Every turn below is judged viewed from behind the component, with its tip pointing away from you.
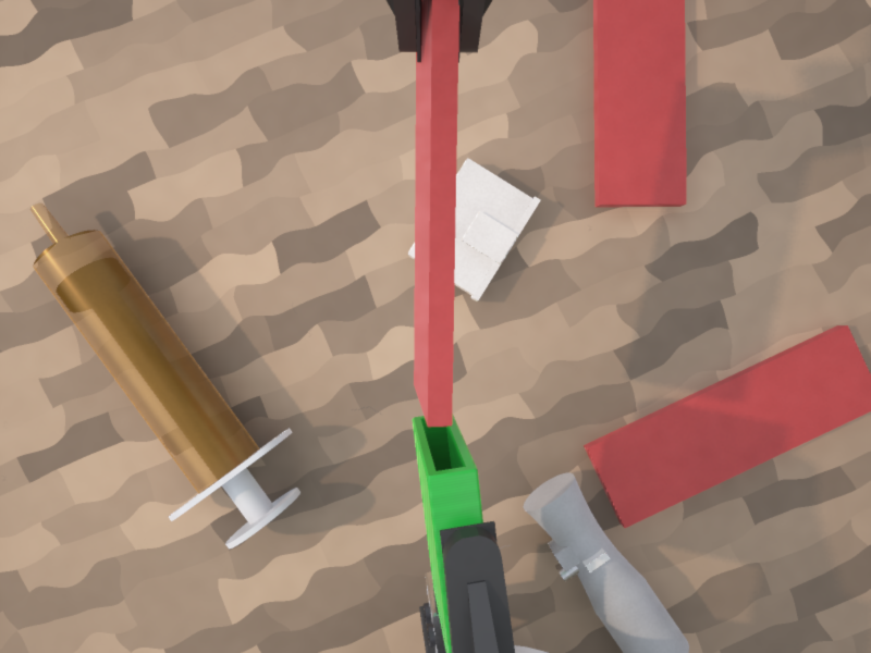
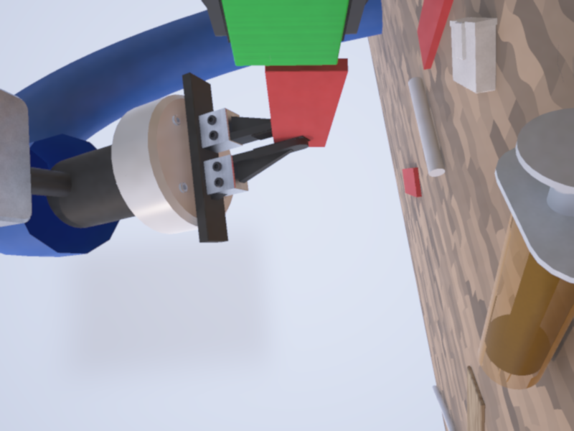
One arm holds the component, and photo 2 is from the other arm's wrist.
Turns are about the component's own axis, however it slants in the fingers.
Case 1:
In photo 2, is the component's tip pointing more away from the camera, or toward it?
Toward
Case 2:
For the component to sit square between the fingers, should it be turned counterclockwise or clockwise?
Clockwise
